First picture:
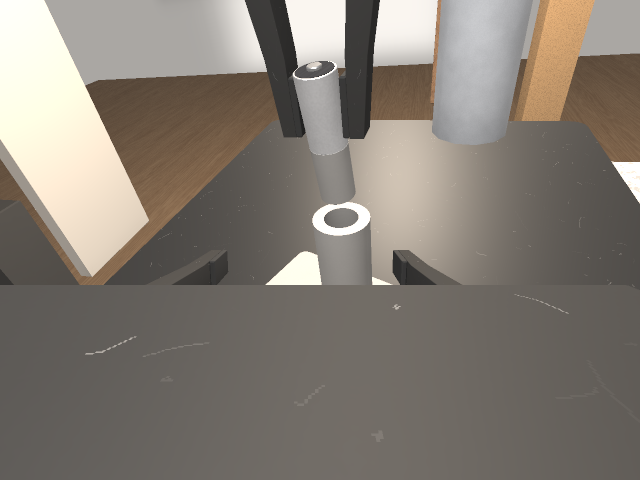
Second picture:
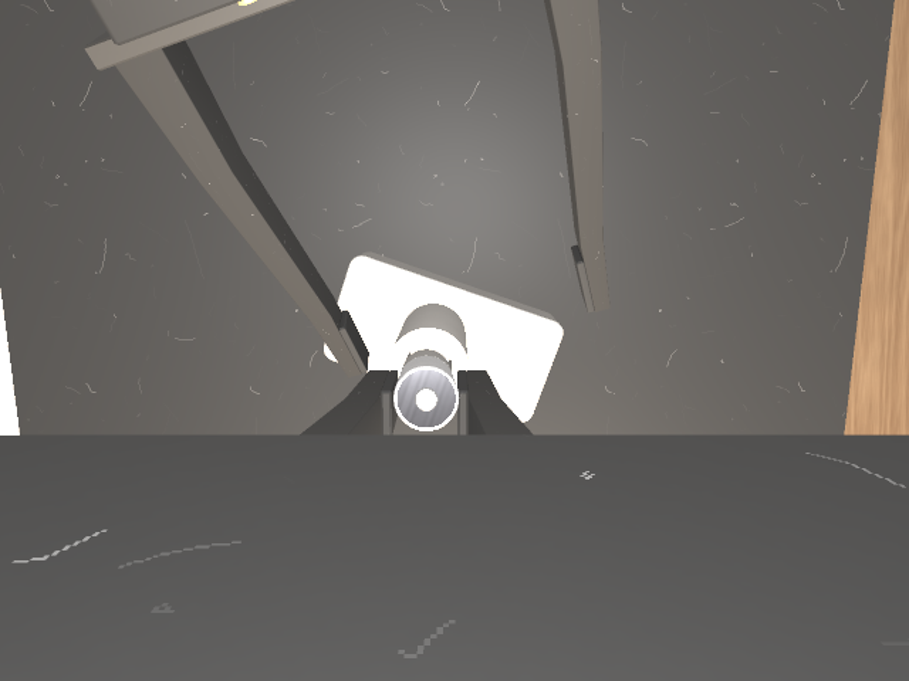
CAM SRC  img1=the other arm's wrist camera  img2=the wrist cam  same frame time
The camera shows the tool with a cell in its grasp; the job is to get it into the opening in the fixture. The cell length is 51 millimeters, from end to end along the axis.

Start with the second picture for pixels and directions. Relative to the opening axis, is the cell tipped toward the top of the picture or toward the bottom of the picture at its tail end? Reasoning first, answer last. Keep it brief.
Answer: Tip at (426, 373)
50 mm back along its center line: (426, 398)
If it were straight, that would be at (417, 429)
The difference has a component of 29.6 px toward the top of the picture
At about 4.4 px/mm, that's 29.6 / 4.4 = 6.7 mm
Its tail end leans asin(6.7 / 50) = 8° that way, so its tip points toward the bottom of the picture
Final answer: up
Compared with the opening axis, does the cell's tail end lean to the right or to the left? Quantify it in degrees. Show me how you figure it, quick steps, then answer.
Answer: Tip at (426, 373)
50 mm back along its center line: (426, 398)
If it were straight, that would be at (417, 429)
The difference has a component of 9.5 px to the right
At about 4.59 px/mm, that's 9.5 / 4.59 = 2.1 mm
Its tail end leans asin(2.1 / 50) = 2° that way, so its tip points to the left
Final answer: right, 2 degrees
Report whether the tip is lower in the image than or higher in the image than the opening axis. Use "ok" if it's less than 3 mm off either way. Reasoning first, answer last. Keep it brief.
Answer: Tip at (426, 373), opening at (428, 367)
Gap along the axis ≈ 12.6 mm
Pushed straight in, it lands at (428, 363)
Its miss has a component of 3.8 px toward the top of the picture
Scale that way ≈ 3.15 px/mm
Offset = 3.8 / 3.15 = 1.2 mm
Final answer: ok
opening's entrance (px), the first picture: (341, 217)
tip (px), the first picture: (338, 194)
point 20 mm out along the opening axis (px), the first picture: (337, 176)
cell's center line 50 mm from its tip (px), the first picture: (314, 69)
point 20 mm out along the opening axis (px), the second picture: (425, 384)
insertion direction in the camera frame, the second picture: [0.00, -0.19, 0.98]
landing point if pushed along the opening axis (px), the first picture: (340, 219)
